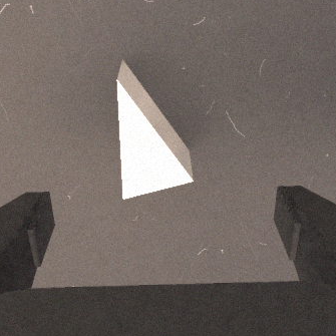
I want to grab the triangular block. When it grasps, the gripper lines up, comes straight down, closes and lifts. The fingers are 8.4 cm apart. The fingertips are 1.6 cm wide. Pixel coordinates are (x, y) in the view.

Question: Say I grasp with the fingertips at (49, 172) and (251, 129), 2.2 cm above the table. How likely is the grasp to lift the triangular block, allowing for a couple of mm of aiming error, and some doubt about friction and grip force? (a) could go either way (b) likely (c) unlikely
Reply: a
